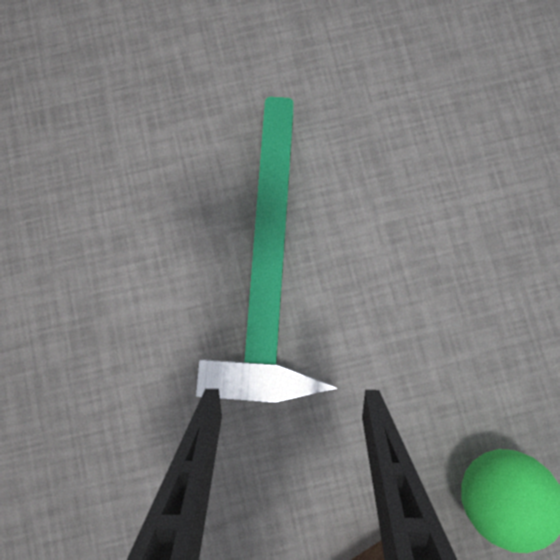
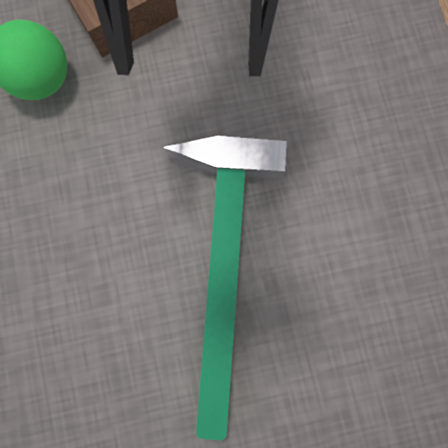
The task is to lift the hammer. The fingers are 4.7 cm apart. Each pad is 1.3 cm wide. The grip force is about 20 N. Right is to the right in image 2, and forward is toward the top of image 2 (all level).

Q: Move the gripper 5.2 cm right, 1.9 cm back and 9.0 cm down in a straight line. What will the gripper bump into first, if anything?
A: Nothing
